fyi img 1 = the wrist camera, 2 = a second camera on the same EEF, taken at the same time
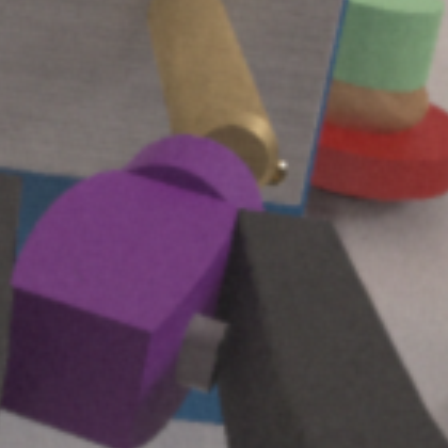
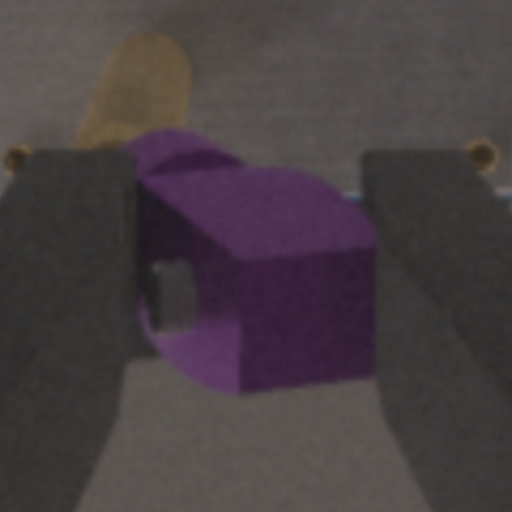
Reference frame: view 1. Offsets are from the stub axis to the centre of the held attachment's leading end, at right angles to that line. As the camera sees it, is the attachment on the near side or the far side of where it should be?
the near side
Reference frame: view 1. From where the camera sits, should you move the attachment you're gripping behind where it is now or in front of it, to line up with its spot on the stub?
Behind
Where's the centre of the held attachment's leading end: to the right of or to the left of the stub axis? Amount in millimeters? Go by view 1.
Left, 5.3 mm
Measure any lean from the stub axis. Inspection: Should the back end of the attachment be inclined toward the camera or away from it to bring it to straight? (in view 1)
The back end should be inclined 9° away from the camera.
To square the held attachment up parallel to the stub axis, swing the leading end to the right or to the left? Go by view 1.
Left
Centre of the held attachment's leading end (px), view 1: (190, 204)
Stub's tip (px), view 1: (230, 160)
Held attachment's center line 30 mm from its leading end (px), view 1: (96, 332)
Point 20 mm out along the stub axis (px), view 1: (255, 242)
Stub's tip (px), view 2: (118, 179)
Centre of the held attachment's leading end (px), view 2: (165, 204)
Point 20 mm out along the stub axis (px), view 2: (102, 235)
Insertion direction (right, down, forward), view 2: [0.02, -0.28, 0.96]
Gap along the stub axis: 11.8 mm
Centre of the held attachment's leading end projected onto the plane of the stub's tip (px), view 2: (171, 174)
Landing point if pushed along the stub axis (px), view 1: (180, 159)
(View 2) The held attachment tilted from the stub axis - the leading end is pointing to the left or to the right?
Left
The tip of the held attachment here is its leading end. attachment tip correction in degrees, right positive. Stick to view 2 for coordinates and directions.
21
